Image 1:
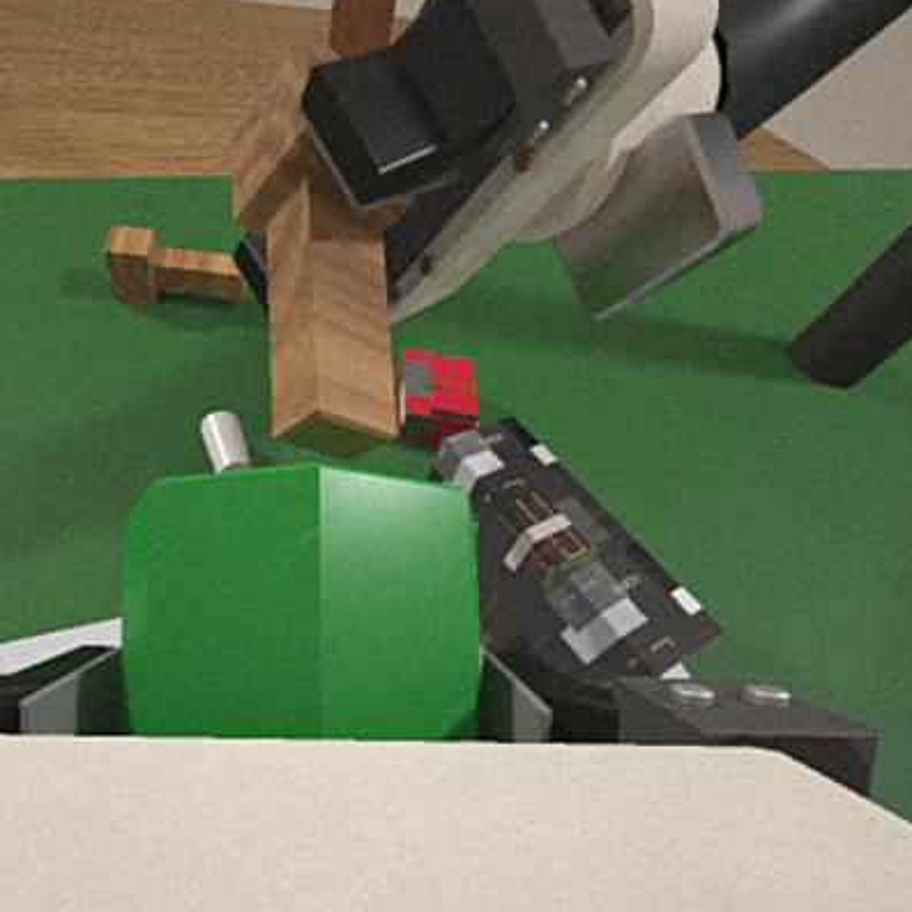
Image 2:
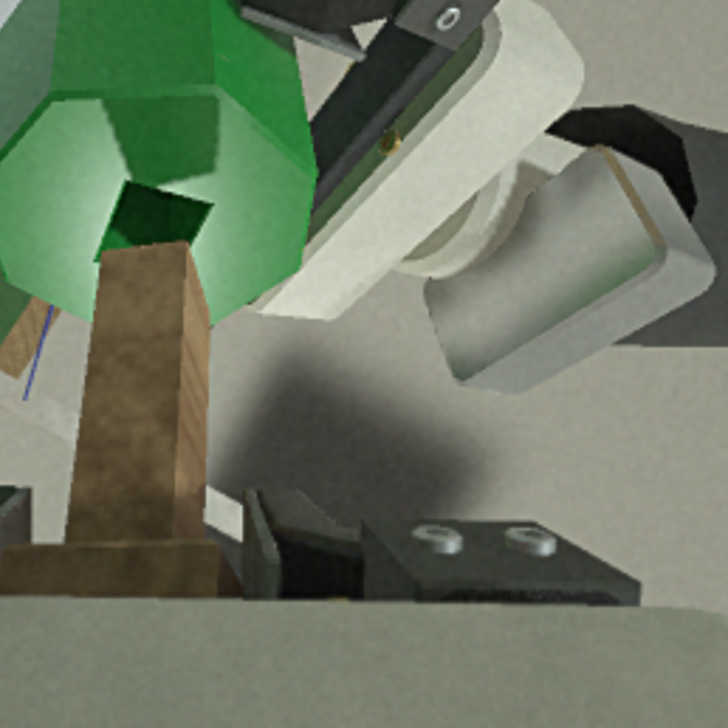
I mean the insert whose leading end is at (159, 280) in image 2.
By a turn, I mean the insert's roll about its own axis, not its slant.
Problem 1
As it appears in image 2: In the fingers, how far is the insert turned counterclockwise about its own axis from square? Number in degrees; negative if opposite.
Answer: 13

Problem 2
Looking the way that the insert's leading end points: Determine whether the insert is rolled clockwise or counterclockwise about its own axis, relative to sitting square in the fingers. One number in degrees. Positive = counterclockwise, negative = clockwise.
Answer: 13

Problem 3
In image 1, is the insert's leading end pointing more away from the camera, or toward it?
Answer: Toward
